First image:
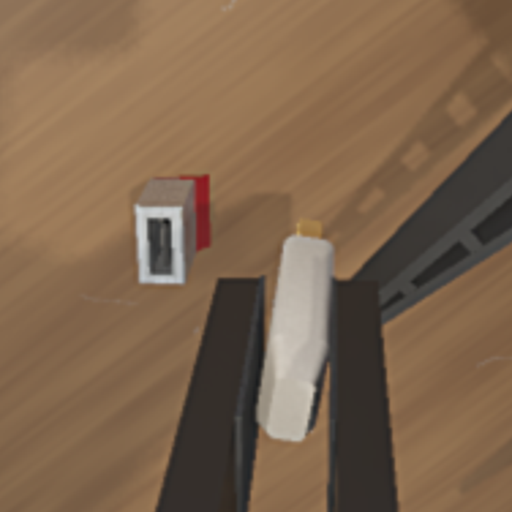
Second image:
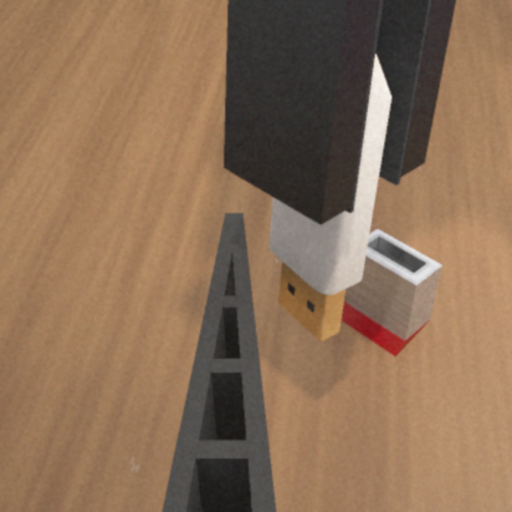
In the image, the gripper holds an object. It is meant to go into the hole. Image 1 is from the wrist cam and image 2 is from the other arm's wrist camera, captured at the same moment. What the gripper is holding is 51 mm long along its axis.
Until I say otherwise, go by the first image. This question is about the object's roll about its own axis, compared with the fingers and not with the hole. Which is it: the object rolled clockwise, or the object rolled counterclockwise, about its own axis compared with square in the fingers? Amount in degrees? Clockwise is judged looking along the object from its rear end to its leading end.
clockwise, 9°
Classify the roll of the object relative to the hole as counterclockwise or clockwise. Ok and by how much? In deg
clockwise, 9°
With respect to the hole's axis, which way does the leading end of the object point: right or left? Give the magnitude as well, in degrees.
0°
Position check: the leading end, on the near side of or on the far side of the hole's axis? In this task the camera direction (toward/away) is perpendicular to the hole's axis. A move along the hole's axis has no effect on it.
near side
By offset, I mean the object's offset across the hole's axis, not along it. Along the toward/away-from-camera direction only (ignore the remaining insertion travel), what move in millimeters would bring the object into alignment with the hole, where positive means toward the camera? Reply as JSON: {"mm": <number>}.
{"mm": -8.4}
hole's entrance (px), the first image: [160, 246]
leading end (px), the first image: [306, 247]
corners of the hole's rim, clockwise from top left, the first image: [146, 217], [171, 218], [173, 274], [149, 274]
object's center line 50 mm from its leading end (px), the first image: [290, 405]
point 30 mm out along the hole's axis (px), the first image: [124, 327]
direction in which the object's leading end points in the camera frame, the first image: [0.01, -0.33, 0.94]
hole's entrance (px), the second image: [396, 254]
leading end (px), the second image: [308, 317]
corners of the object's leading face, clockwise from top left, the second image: [277, 303], [296, 294], [340, 332], [320, 343]
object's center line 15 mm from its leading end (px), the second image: [316, 249]
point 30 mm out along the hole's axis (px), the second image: [420, 123]
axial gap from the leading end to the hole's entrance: 1.7 mm
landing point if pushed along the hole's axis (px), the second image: [307, 324]
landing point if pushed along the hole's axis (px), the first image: [306, 243]
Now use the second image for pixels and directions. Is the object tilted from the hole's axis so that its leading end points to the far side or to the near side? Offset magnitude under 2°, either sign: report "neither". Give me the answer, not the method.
neither
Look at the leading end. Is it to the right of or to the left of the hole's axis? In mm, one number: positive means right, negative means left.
-14.6
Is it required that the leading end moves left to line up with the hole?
no
